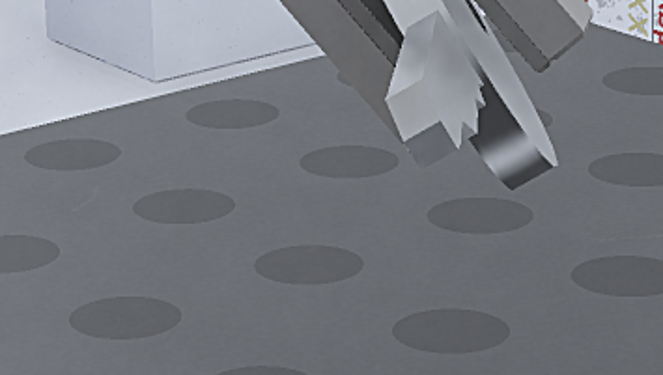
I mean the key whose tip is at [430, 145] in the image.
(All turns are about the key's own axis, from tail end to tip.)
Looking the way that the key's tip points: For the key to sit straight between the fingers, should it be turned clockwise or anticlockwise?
clockwise

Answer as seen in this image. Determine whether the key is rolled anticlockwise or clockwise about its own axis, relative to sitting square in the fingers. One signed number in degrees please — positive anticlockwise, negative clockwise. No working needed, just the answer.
-10
